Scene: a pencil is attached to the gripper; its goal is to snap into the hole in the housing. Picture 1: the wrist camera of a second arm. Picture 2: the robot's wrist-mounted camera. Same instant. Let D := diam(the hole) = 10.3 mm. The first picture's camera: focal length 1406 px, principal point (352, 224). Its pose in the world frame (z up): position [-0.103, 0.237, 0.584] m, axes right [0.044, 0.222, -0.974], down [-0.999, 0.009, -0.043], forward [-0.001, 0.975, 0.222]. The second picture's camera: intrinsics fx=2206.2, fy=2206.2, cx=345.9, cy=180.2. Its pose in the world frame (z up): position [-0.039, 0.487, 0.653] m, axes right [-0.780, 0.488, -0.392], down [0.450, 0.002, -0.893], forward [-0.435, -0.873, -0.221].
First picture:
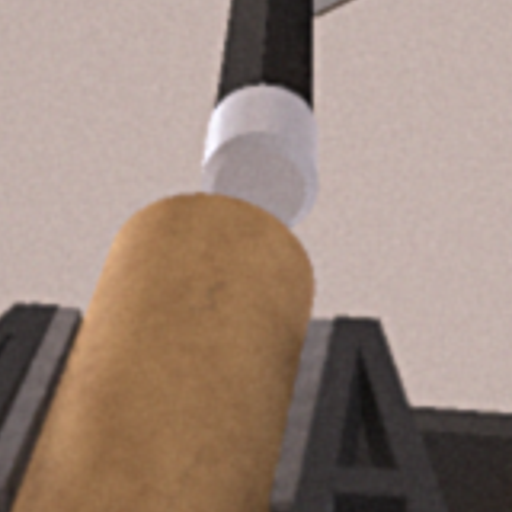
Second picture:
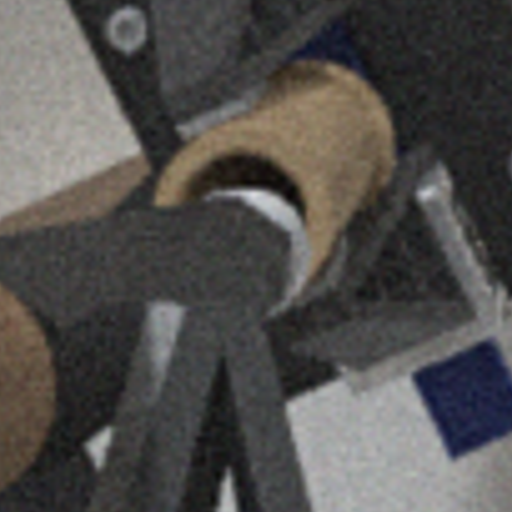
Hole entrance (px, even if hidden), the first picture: (211, 280)
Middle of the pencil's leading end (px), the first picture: (259, 190)
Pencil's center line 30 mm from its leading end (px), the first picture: (271, 42)
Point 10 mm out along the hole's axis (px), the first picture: (231, 201)
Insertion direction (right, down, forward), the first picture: [-0.07, 0.56, -0.83]
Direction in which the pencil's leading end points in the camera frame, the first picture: [0.02, 0.50, -0.87]
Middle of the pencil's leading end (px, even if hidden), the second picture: (248, 252)
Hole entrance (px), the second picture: (242, 218)
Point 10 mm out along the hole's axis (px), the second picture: (224, 238)
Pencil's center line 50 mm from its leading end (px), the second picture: (134, 301)
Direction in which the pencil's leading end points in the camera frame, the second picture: [0.07, -0.02, 1.00]
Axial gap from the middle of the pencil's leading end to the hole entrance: 14.8 mm
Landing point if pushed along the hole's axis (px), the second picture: (273, 222)
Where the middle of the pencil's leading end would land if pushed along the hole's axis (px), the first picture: (232, 305)
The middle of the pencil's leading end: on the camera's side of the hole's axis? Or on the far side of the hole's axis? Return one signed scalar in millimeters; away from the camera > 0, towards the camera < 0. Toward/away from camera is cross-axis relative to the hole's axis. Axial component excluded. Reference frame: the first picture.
1.7
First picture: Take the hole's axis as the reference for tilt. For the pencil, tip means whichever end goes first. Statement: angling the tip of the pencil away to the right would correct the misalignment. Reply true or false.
false
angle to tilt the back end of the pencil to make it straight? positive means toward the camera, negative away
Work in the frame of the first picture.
+5.4°
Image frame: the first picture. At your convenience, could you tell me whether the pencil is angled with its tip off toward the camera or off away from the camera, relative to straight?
Toward
